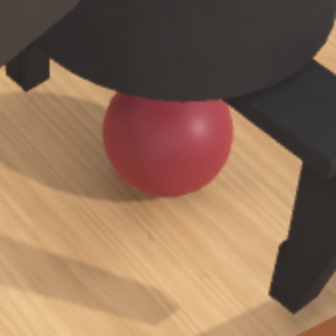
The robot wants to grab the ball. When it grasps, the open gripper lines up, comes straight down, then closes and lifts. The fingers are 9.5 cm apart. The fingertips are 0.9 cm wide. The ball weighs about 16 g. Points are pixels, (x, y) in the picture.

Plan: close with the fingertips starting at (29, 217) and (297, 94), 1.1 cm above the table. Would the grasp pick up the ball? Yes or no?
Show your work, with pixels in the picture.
Way in: clear.
The fingers overlap it by 2.6 cm from their tips.
Width at the pads: 3.7 cm
Once gripped, the pads press on it head-on.
Weight: about 16 g
Center of mass: (167, 132), 0.2 cm horizontally from the middle of where it's gripped
The pads can hold that.
Answer: Yes
